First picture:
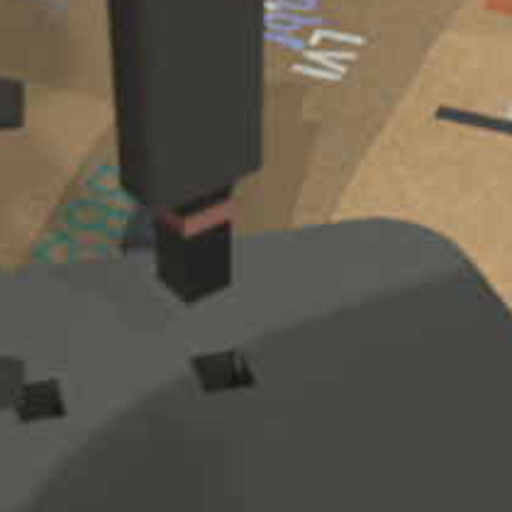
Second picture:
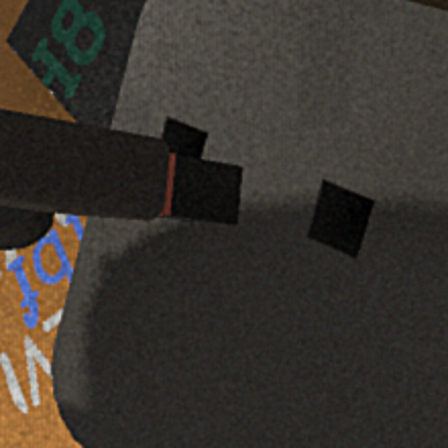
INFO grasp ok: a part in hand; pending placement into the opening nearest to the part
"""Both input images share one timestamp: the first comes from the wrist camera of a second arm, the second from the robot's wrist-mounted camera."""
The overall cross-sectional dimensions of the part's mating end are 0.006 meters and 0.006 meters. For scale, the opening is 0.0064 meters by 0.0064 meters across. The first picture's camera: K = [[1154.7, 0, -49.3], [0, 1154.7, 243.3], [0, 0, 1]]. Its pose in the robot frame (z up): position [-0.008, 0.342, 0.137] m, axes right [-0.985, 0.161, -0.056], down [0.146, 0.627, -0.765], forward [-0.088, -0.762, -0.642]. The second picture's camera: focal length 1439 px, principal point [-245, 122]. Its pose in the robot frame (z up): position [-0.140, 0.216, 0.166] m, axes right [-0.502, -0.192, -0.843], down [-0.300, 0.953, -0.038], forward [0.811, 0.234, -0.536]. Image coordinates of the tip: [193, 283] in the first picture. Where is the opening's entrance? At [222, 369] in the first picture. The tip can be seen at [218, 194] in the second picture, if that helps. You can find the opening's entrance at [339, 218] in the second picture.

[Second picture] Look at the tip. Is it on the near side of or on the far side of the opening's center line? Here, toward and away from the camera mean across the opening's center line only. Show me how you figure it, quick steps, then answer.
The second picture: tip at [218, 194], opening at [339, 218]
The first picture: tip at [193, 283], opening at [222, 369]
Let g be the gap along the axis, d the offset away from the second picture's camera, and s the offset downward in the second picture
s ≈ -2.3 mm
In the second picture it looks 11.4 mm out along the axis: 0.58 g + 0.81 d + 0.01 s = 11.4
In the first picture it looks 9.2 mm out along the axis: 0.7 g - 0.5 d - 0.51 s = 9.2
Solving: g = 14.3 mm, d = 3.9 mm
So: far side

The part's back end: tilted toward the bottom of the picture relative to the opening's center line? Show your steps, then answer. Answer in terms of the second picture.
Tip at [218, 194]
20 mm back along its center line: [72, 171]
If it were straight, that would be at [77, 192]
The difference has a component of 21.6 px toward the top of the picture
At about 10.49 px/mm, that's 21.6 / 10.49 = 2.1 mm
Its back end leans asin(2.1 / 20) = 6° that way, so its tip points toward the bottom of the picture
So: no

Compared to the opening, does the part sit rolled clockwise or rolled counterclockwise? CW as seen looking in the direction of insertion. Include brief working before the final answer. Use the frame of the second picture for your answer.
Across its tip, its midline runs from [215, 223] to [221, 165]
Matched to the opening, that would run from [209, 222] to [228, 167]
So it's rolled about 18° counterclockwise
So: counterclockwise

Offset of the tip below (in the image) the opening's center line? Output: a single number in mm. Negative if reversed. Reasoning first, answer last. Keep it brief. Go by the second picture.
Tip at [218, 194], opening at [339, 218]
Gap along the axis ≈ 14.2 mm
Pushed straight in, it lands at [307, 196]
Its miss has a component of 22.0 px toward the top of the picture
Scale that way ≈ 9.39 px/mm
Offset = 22.0 / 9.39 = 2.3 mm
So: -2.3

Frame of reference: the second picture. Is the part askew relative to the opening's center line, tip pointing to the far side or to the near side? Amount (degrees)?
near side, 2°
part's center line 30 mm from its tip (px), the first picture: [187, 47]
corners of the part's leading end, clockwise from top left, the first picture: [156, 280], [199, 261], [231, 287], [187, 307]
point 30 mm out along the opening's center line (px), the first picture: [249, 171]
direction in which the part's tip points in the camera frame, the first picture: [0.14, 0.80, 0.58]
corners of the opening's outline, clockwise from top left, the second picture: [323, 180], [373, 200], [356, 258], [306, 235]
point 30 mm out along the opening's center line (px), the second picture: [140, 218]
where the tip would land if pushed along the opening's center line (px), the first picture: [184, 370]

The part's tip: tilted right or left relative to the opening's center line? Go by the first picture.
right

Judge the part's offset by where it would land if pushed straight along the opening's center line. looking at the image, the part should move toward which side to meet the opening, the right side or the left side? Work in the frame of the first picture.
the right side
